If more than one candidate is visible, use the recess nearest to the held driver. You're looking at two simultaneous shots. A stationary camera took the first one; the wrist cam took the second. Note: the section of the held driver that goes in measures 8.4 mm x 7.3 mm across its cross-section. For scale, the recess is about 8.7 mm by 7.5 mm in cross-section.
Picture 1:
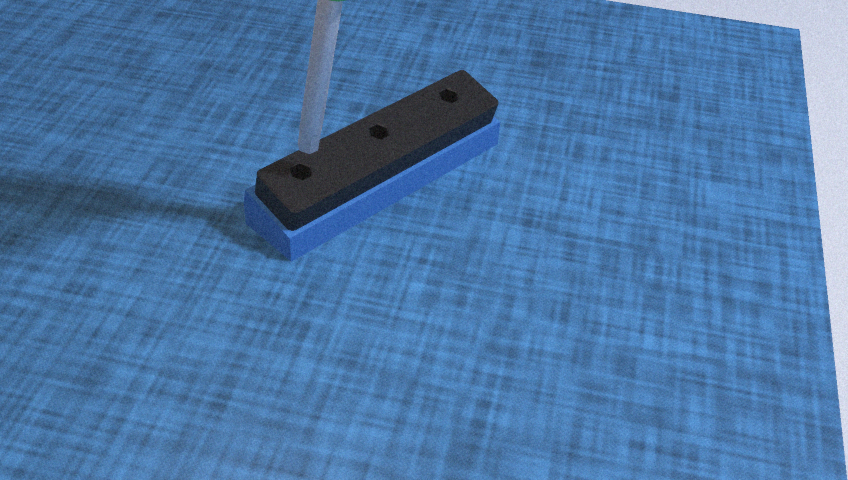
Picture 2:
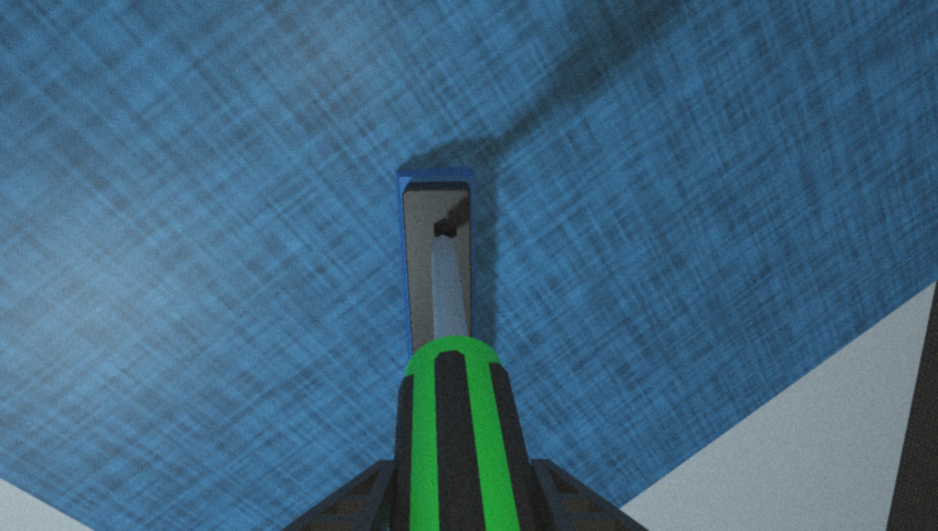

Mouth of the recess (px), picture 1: (301,170)
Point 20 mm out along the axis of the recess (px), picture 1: (306,136)

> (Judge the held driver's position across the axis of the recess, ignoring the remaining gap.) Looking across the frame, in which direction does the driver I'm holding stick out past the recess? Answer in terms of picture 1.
To the right.

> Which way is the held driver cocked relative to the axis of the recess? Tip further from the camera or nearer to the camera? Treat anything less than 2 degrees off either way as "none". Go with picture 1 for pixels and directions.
Nearer

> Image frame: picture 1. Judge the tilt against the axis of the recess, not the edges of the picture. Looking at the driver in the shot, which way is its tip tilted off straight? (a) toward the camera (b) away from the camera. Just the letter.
a
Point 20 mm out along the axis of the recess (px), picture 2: (443,248)
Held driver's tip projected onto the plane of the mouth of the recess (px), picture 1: (303,170)
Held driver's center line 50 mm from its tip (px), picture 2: (449,318)
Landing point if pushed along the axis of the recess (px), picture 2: (444,232)
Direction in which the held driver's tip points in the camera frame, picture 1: [-0.20, 0.67, 0.72]
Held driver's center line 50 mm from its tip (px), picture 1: (323,41)
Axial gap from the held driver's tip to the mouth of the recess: 13.4 mm

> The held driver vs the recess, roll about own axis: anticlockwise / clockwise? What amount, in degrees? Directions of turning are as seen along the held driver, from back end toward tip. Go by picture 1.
Clockwise, 1 degree
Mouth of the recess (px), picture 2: (445,229)
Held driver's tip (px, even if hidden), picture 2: (443,244)
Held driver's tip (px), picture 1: (307,147)

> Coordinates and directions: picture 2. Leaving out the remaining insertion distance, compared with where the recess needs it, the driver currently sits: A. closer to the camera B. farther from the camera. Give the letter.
B

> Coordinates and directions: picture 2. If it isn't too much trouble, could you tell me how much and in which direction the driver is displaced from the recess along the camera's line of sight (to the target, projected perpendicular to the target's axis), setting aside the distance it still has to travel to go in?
1.1 mm away from the camera

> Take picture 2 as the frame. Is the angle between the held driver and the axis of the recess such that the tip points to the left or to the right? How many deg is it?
Left, 4 degrees

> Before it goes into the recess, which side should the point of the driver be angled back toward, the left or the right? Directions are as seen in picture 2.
It should be angled back toward the right.
